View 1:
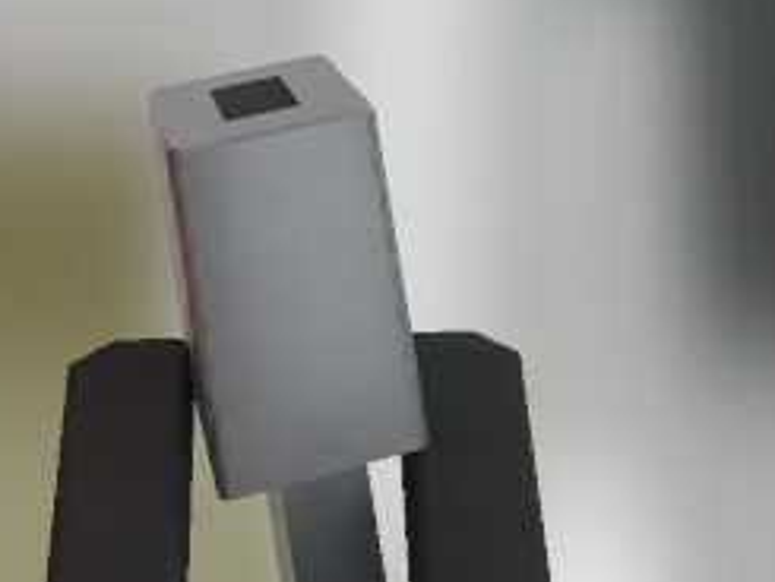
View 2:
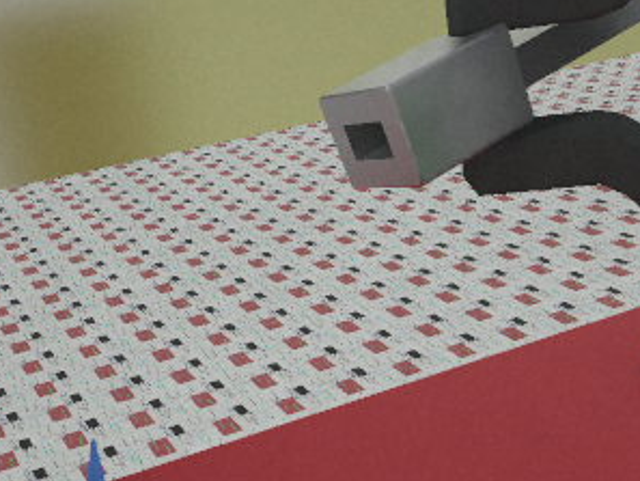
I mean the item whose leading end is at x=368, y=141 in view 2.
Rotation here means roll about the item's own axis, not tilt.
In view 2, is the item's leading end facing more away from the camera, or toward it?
toward
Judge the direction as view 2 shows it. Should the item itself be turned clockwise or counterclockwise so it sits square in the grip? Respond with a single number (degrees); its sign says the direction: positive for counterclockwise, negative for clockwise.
-9
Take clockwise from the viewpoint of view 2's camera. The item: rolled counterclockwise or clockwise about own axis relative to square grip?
counterclockwise
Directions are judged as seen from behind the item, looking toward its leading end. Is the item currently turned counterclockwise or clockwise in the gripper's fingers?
clockwise
